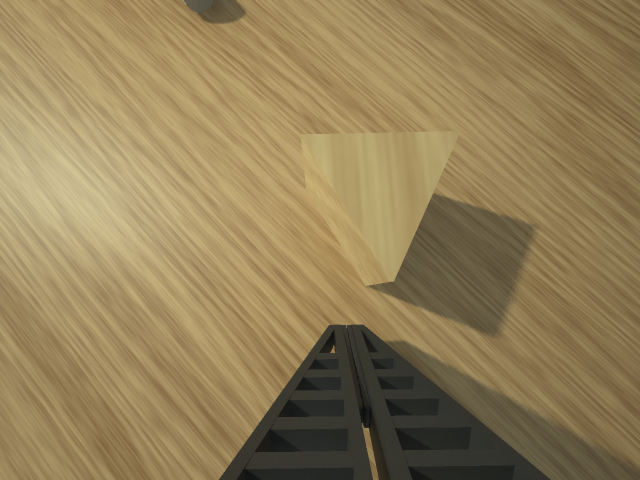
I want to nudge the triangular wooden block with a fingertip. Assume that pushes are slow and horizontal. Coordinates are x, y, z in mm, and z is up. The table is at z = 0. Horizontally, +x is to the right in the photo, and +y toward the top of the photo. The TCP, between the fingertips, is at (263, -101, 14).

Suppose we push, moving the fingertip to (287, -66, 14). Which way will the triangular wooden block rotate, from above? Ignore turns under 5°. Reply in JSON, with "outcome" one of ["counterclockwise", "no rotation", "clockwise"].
{"outcome": "counterclockwise"}
